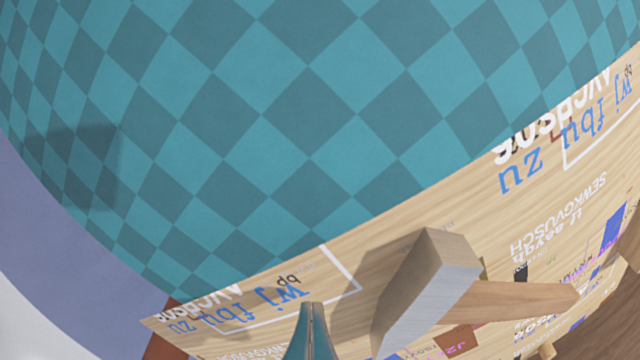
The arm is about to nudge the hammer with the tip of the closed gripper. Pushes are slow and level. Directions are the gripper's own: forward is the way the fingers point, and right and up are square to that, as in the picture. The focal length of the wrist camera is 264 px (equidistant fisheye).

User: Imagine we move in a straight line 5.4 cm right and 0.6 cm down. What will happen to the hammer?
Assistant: It slides along with almost no turn.

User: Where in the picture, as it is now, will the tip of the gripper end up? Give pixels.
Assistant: (418, 307)

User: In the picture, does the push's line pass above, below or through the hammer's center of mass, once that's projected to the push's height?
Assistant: Through it

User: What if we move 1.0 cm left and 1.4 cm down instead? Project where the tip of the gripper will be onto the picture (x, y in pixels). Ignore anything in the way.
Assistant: (291, 318)
